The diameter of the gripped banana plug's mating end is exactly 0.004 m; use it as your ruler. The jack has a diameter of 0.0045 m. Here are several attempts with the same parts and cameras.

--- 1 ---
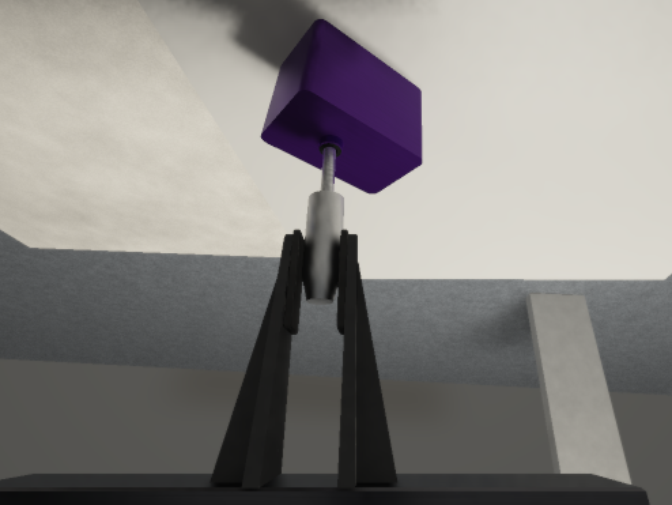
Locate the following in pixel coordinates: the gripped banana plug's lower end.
(329, 149)
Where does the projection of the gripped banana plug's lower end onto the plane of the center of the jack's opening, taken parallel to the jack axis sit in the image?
(329, 148)

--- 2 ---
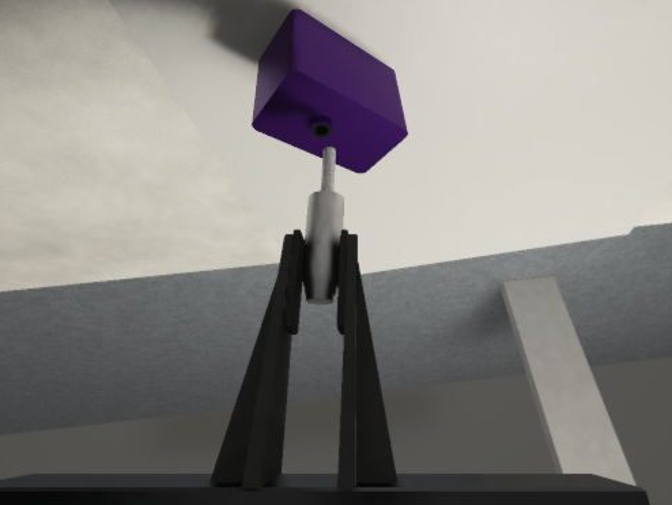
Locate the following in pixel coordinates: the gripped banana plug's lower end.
(329, 149)
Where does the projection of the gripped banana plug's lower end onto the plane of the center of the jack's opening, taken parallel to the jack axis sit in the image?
(328, 126)

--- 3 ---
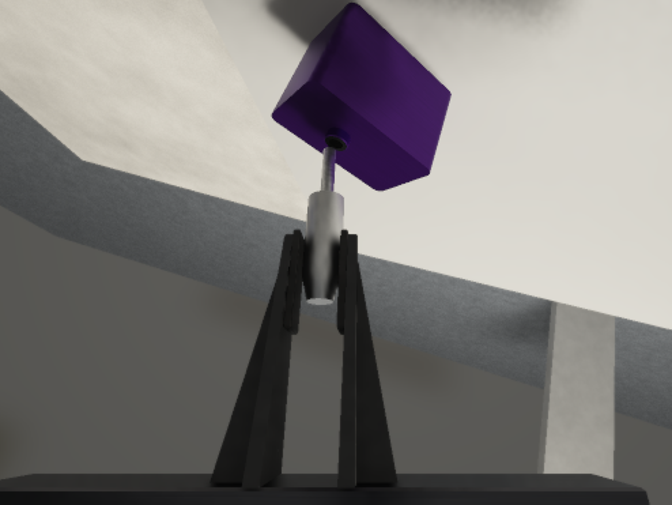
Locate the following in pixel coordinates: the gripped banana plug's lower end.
(329, 149)
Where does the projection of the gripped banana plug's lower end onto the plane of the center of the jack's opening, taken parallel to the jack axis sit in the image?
(330, 147)

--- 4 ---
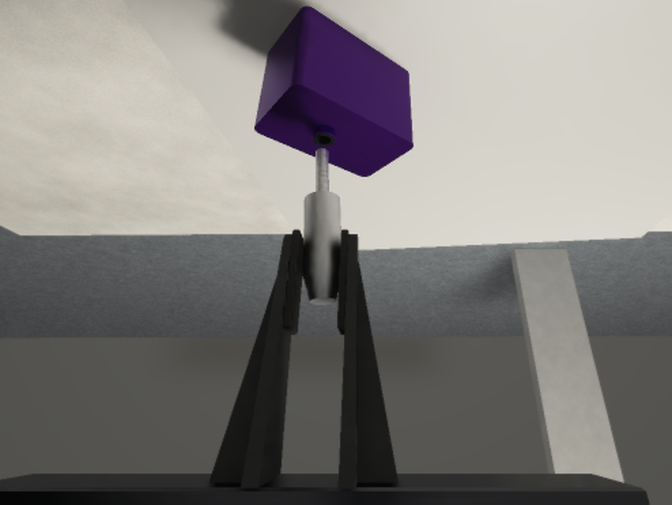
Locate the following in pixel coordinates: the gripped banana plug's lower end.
(322, 150)
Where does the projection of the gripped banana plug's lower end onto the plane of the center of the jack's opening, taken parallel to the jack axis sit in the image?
(323, 137)

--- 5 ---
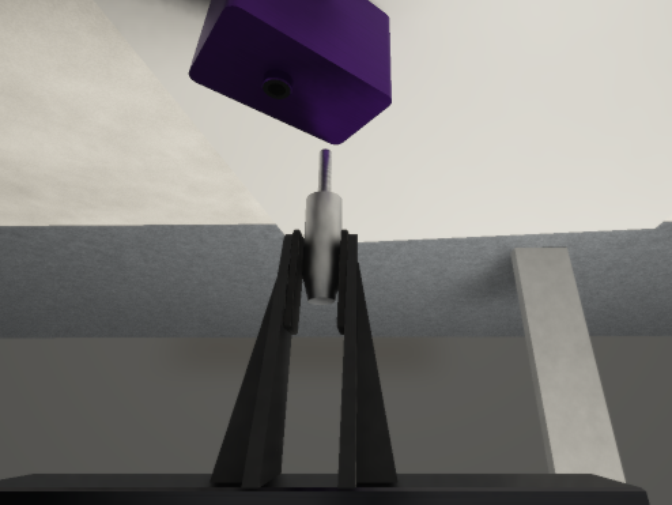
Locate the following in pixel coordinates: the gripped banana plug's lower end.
(325, 151)
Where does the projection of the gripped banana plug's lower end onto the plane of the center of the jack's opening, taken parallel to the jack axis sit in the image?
(325, 150)

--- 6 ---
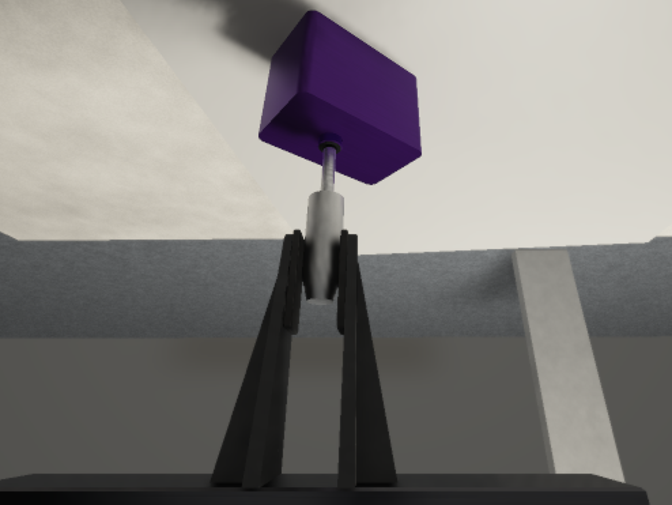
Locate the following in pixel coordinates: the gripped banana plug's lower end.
(329, 149)
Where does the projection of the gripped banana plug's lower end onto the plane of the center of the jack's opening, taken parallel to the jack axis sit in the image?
(329, 148)

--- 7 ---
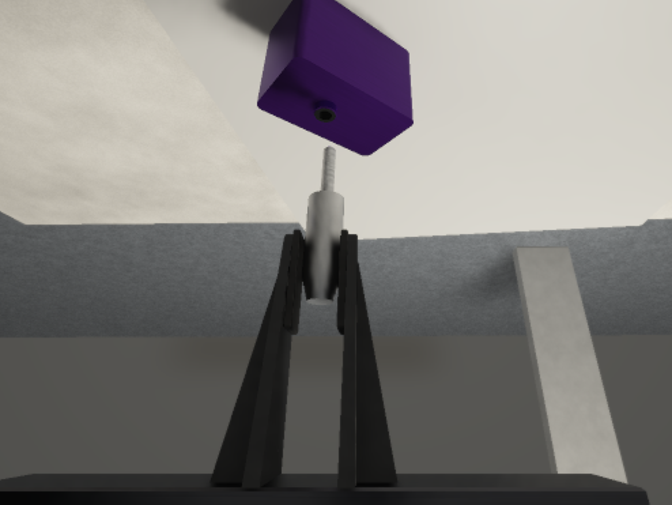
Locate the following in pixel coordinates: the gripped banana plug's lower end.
(329, 149)
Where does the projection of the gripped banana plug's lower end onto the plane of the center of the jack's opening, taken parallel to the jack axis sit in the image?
(332, 115)

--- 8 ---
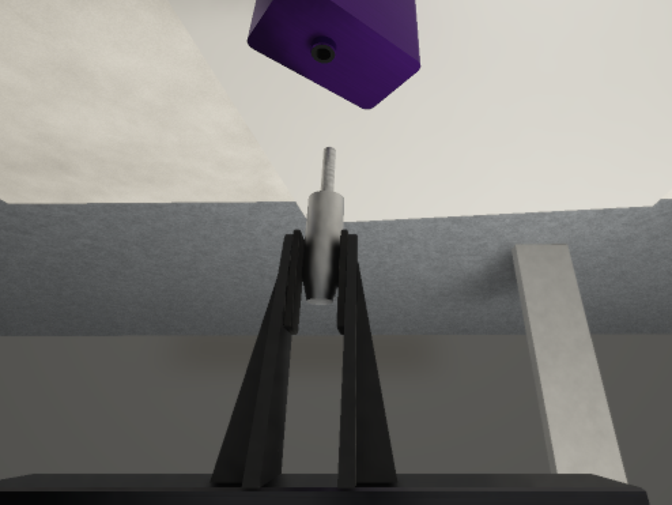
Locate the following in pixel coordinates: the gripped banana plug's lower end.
(329, 149)
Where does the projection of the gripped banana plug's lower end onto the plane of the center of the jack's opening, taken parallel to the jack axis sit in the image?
(333, 99)
